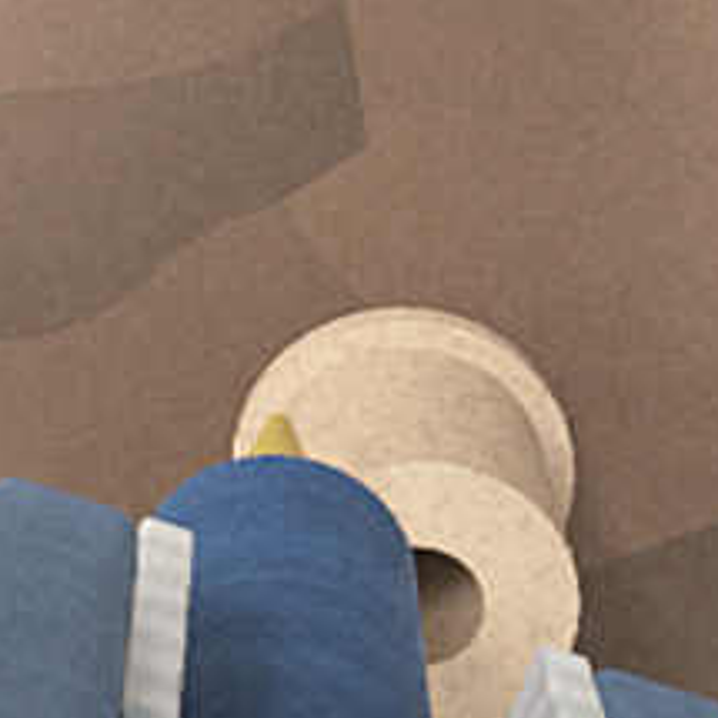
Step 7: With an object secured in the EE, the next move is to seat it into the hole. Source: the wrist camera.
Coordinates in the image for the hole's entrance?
(416, 607)

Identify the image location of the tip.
(278, 425)

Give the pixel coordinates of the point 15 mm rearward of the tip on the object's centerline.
(275, 552)

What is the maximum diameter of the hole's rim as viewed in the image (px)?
136 px

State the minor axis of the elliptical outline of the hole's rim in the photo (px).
119 px

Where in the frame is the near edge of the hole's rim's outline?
(413, 546)

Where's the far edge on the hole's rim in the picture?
(419, 666)

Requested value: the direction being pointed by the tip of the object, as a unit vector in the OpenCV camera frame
[0.07, -0.32, 0.95]

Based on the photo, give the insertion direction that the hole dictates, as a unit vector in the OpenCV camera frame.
[0.07, -0.32, 0.95]

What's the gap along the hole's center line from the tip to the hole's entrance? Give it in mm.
7.0 mm

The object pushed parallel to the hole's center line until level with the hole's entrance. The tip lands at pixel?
(279, 375)

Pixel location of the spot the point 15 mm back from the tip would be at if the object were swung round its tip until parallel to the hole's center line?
(275, 552)

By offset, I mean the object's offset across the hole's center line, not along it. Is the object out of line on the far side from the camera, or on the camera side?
On the camera side, 15.9 mm.

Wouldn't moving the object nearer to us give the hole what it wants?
No

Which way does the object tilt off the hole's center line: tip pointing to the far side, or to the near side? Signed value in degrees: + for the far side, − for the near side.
0
